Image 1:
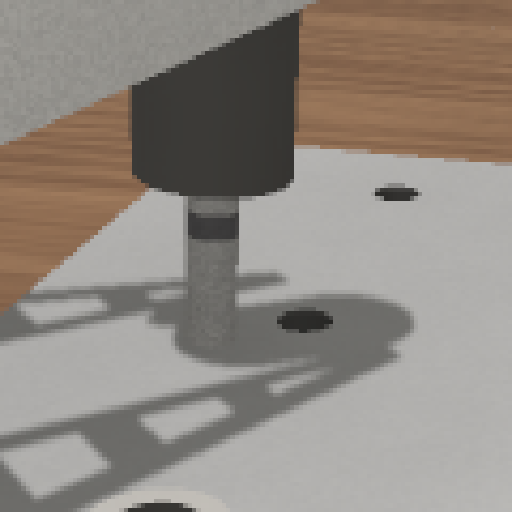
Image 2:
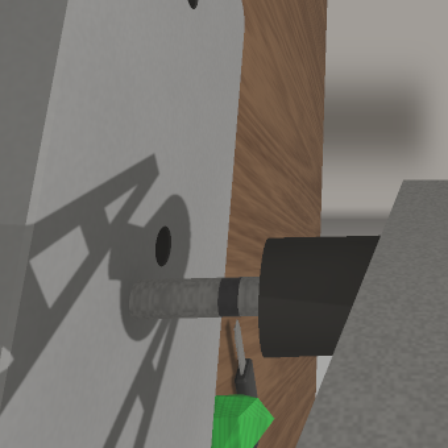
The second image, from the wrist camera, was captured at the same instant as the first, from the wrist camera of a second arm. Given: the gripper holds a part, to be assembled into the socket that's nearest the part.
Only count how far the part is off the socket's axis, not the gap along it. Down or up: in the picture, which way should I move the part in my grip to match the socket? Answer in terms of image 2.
up
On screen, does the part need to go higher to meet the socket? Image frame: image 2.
Yes
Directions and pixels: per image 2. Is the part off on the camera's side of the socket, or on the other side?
the camera's side
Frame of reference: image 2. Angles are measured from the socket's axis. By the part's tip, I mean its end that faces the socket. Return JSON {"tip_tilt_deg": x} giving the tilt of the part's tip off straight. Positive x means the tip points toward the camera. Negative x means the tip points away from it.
{"tip_tilt_deg": 3}
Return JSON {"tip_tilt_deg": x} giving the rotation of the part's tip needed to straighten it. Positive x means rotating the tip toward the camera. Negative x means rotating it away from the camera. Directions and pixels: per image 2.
{"tip_tilt_deg": -3}
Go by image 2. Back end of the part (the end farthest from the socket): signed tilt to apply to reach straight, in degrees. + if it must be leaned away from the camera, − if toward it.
-3°
